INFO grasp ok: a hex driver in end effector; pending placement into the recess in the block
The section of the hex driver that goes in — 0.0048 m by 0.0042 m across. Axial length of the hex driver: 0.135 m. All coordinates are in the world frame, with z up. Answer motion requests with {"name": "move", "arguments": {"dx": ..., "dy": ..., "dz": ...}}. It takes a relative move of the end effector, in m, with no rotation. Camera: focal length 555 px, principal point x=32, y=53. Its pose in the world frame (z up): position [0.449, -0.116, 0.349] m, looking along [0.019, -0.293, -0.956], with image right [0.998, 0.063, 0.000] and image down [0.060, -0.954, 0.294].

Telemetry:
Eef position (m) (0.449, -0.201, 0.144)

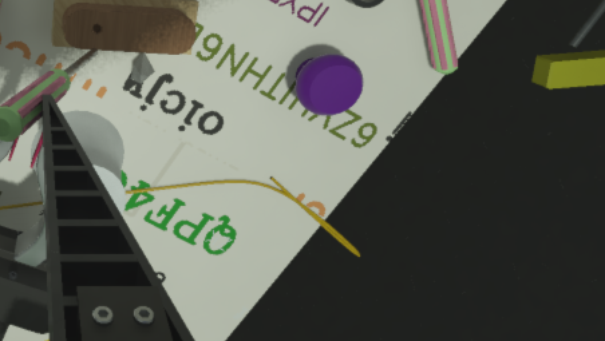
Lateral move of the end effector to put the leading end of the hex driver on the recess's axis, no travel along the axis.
{"name": "move", "arguments": {"dx": 0.000, "dy": 0.013, "dz": 0.000}}
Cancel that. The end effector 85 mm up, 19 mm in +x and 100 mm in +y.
{"name": "move", "arguments": {"dx": 0.019, "dy": 0.100, "dz": 0.085}}
